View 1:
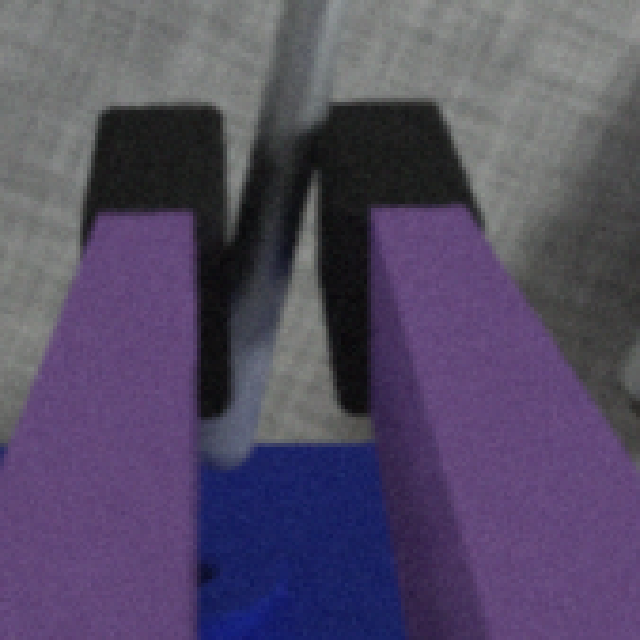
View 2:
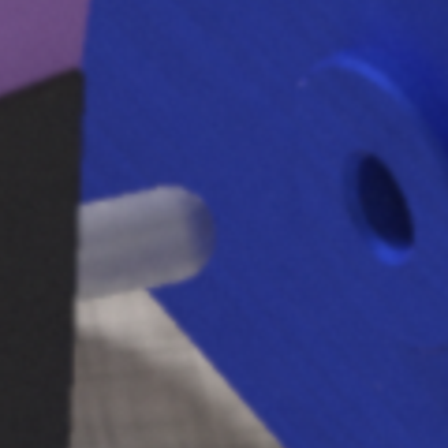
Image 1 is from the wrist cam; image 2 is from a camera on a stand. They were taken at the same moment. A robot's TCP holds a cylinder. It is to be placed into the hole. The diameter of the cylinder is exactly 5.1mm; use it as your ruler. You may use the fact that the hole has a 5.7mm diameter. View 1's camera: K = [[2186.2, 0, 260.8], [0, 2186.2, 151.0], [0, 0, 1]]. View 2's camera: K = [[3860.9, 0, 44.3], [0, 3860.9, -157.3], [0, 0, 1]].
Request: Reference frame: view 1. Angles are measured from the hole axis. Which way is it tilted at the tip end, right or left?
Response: left

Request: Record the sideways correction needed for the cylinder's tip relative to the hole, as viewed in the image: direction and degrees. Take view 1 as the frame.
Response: Right, 13°

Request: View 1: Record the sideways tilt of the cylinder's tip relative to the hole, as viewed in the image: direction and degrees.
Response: Left, 13°

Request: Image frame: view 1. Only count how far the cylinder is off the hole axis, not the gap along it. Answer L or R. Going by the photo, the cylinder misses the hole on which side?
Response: R

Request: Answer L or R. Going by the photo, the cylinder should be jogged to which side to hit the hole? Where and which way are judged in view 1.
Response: L
